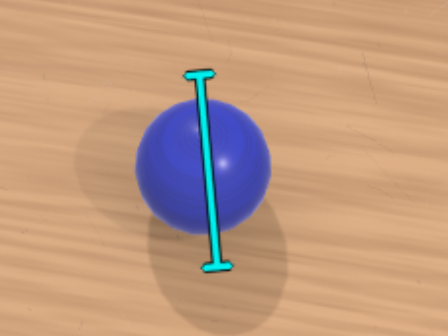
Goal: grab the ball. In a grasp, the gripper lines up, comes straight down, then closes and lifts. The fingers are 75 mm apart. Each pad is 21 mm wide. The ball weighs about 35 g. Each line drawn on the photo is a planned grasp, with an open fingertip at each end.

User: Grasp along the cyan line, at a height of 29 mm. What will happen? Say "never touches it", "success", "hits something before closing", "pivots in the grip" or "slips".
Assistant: success
